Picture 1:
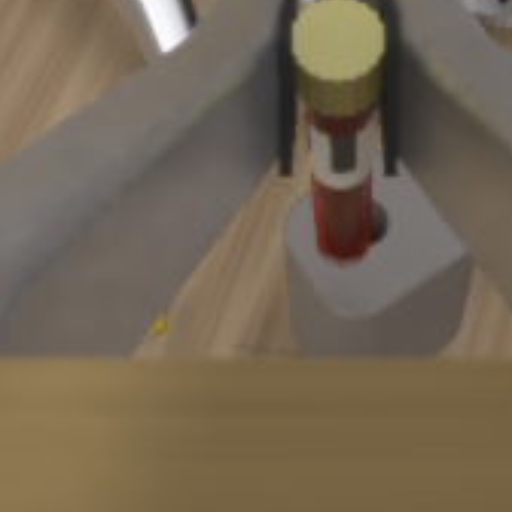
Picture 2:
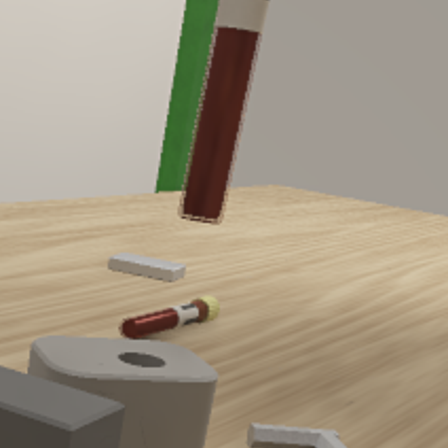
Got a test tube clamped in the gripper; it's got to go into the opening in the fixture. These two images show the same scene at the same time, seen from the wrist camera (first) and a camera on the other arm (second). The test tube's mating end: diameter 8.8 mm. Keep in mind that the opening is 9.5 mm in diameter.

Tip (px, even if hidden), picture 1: (343, 240)
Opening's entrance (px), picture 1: (363, 221)
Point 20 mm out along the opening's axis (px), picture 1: (364, 173)
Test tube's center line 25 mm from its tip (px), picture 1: (341, 182)
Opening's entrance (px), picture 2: (141, 359)
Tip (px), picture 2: (199, 220)
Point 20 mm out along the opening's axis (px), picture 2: (159, 256)
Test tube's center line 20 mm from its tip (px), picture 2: (221, 111)
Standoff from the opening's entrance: 2.6 cm
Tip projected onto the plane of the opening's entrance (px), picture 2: (176, 347)
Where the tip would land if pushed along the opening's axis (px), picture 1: (342, 298)
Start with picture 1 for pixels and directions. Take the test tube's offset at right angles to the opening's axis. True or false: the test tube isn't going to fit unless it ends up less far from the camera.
False
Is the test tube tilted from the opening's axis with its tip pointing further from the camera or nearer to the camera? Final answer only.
Further
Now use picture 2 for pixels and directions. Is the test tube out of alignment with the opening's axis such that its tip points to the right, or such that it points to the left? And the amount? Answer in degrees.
Left, 1°
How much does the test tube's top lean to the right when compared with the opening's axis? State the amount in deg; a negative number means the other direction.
1
